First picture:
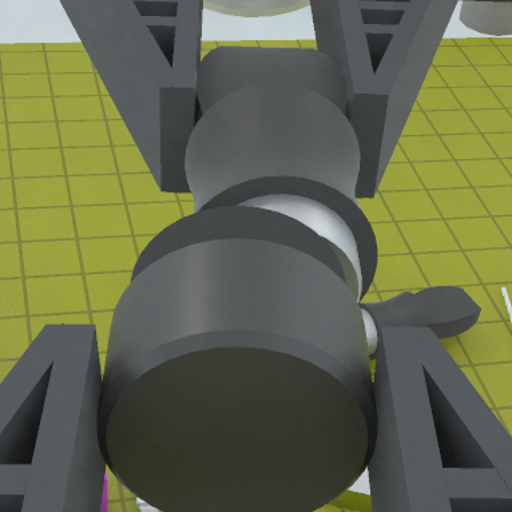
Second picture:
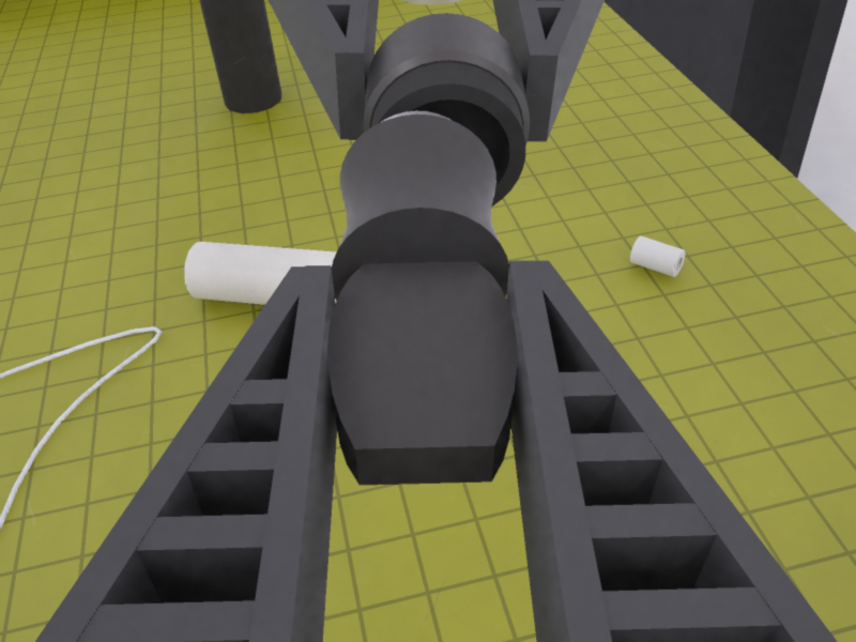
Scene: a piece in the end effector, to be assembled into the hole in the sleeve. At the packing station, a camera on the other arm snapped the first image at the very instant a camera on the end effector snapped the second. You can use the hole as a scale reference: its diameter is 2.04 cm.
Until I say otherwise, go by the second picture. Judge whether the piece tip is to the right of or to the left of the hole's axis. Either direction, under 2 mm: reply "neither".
left

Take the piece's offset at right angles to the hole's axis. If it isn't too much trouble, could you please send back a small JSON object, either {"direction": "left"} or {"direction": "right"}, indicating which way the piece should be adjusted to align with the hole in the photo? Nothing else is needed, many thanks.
{"direction": "right"}

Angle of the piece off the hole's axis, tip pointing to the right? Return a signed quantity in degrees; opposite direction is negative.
-1

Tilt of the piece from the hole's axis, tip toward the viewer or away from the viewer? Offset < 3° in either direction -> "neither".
neither
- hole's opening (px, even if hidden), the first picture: [238, 298]
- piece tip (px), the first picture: [280, 293]
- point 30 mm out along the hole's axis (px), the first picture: [239, 164]
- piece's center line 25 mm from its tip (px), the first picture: [273, 182]
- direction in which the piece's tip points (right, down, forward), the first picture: [0.01, 0.69, -0.72]
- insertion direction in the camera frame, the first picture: [0.00, 0.69, -0.72]
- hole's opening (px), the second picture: [448, 156]
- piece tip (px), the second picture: [417, 162]
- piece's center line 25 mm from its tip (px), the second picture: [420, 260]
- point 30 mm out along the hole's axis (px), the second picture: [454, 273]
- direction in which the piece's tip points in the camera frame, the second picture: [-0.02, -0.69, 0.72]
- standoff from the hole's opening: 1.4 mm
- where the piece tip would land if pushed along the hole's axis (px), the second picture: [417, 157]
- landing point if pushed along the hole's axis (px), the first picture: [280, 301]
